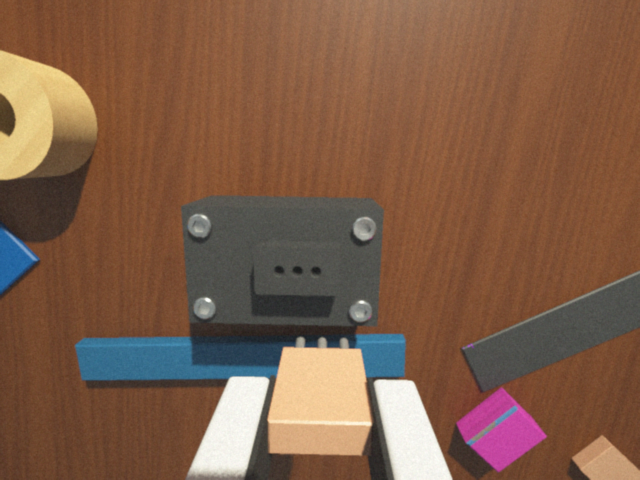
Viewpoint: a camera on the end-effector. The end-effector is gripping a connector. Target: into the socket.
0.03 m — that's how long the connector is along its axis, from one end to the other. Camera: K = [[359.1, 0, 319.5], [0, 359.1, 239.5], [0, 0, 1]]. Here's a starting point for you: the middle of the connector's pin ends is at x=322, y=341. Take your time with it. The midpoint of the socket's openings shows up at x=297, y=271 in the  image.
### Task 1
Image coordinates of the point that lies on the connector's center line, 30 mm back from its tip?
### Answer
x=320, y=439
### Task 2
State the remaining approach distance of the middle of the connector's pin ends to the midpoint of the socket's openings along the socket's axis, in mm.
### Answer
17.1 mm
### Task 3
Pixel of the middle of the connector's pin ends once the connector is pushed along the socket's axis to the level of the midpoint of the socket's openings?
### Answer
x=322, y=311
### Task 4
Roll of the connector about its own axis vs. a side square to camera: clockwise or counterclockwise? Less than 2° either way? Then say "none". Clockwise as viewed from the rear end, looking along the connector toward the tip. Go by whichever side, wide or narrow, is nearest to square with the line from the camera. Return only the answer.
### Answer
none
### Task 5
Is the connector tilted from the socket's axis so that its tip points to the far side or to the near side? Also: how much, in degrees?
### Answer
0°
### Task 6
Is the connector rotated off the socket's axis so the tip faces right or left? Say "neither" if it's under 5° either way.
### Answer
neither
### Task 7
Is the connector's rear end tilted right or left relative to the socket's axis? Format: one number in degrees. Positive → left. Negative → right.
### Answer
0
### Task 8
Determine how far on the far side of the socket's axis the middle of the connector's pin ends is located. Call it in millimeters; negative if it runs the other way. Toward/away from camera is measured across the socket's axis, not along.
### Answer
10.7
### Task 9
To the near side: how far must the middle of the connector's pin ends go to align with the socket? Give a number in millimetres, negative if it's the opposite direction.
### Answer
10.7
